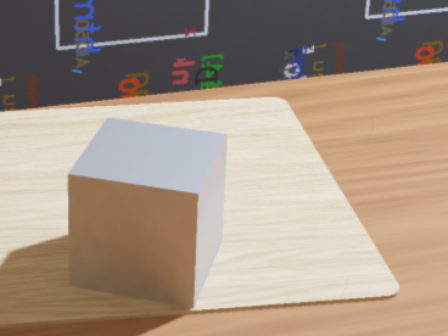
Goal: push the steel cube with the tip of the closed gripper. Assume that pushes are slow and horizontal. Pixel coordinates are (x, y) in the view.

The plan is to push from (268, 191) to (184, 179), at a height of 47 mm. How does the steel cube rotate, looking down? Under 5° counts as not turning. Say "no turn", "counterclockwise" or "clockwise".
no turn
